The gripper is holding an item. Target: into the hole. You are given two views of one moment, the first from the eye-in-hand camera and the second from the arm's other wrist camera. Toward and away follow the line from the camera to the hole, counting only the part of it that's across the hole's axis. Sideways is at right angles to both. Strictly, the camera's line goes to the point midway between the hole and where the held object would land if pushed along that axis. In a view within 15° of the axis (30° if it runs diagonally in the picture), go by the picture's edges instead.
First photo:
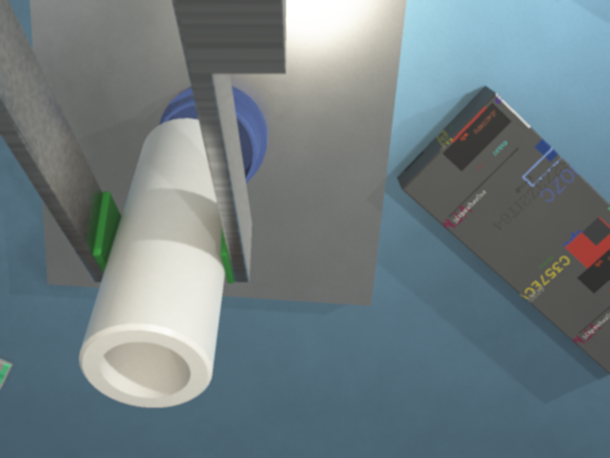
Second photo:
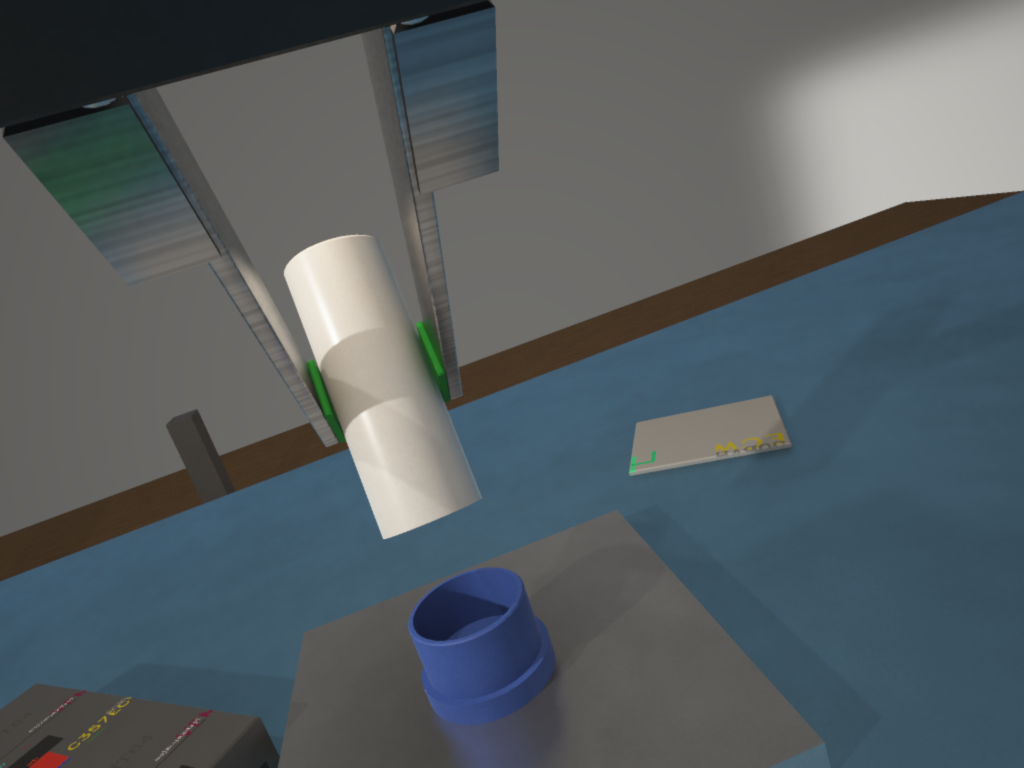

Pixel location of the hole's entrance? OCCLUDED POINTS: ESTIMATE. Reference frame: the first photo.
[205, 152]
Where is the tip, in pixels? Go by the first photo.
[190, 159]
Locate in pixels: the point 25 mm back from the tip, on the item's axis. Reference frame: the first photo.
[178, 217]
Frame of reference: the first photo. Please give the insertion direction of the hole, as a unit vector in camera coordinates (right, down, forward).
[0.00, -0.36, 0.93]
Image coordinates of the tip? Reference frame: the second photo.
[433, 518]
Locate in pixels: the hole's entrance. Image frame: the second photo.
[465, 602]
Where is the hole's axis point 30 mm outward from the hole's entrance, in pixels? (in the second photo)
[428, 505]
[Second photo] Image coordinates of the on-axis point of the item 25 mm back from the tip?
[397, 426]
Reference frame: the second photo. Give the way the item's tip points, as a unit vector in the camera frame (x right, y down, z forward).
[0.37, 0.92, -0.10]
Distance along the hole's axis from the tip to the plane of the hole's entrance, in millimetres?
29 mm
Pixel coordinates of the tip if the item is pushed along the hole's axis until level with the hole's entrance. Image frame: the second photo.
[469, 612]
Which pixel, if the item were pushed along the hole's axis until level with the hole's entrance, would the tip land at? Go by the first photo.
[204, 136]
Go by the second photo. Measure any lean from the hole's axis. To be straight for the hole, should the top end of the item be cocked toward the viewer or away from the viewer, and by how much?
Toward the viewer, 21°
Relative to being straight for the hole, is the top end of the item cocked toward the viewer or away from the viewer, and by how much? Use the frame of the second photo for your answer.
Away from the viewer, 21°
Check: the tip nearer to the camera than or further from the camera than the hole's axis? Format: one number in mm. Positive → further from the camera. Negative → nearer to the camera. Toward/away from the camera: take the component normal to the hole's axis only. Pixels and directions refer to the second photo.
-5
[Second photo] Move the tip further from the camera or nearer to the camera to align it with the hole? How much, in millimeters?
5 mm further
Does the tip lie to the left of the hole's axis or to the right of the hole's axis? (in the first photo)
Left
